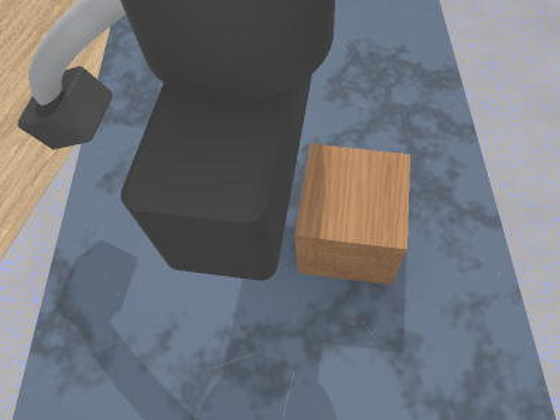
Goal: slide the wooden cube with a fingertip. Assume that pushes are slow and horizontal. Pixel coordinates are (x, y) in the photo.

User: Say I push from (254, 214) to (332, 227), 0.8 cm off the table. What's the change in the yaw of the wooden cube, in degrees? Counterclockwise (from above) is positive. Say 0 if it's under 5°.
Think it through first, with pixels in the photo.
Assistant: In the photo, it goes mostly right.
The center of mass is at (351, 216). Projected to the push's height, it's at (349, 230).
The push's line passes through the center of mass.
Pushing right, through the center of mass, slides it with almost no turn.
Answer: 0
